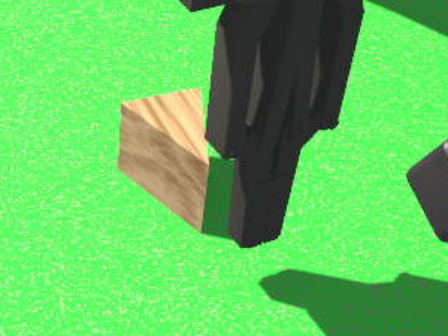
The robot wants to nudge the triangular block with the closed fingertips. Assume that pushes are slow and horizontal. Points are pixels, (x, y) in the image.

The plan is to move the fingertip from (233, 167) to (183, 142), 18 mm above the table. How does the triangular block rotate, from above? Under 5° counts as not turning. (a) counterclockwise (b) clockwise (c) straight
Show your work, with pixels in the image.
In the image, it goes mostly left.
The center of mass is at (172, 151).
The push's line passes above the center of mass.
Pushing left, above the center of mass, turns it counterclockwise.
Answer: a
